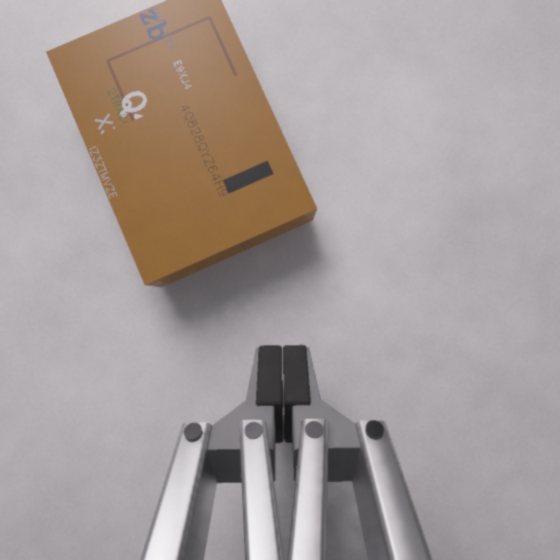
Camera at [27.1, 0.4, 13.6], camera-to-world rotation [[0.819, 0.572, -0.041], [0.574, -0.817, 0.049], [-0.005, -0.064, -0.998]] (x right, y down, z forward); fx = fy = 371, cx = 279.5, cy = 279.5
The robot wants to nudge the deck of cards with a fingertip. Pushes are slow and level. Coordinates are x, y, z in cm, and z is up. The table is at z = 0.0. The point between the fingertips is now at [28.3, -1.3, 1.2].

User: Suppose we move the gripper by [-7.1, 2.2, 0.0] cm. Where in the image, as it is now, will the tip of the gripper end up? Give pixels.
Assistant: [149, 193]

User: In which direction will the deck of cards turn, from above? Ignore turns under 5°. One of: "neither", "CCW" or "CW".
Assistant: CW

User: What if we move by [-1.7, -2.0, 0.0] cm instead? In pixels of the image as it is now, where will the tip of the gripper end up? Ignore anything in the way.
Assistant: [206, 386]

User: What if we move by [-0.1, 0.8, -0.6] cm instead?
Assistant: [292, 341]
